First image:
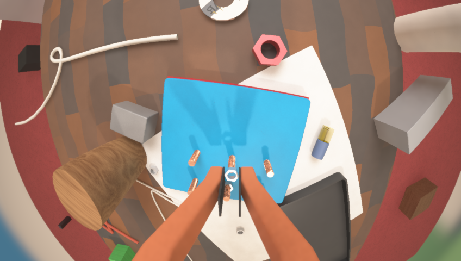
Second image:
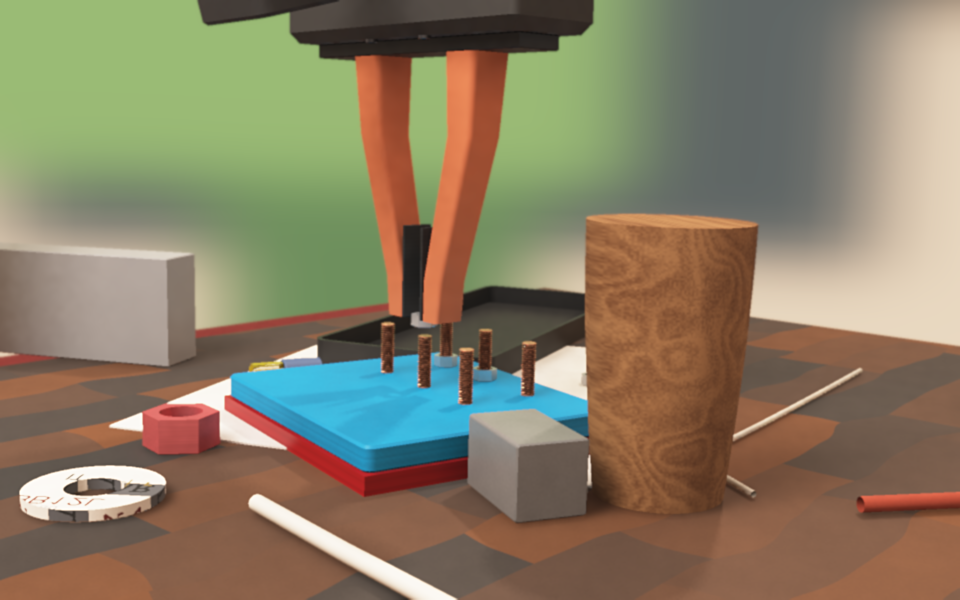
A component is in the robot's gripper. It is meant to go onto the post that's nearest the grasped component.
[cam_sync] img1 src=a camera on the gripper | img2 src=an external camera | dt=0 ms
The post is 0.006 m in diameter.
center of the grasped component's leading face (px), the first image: [231, 172]
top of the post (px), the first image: [231, 169]
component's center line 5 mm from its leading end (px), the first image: [231, 175]
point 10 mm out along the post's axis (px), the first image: [230, 176]
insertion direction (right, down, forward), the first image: [0.01, -0.27, 0.96]
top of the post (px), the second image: [425, 335]
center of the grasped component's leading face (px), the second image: [424, 325]
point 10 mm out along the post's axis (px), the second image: [425, 312]
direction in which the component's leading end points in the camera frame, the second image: [-0.02, 0.99, 0.15]
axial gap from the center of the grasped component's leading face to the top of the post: 4 mm
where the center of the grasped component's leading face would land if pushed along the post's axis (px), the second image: [424, 335]
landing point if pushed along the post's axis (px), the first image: [232, 169]

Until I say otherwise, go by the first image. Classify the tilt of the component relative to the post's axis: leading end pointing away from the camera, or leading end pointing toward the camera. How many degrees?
0 degrees
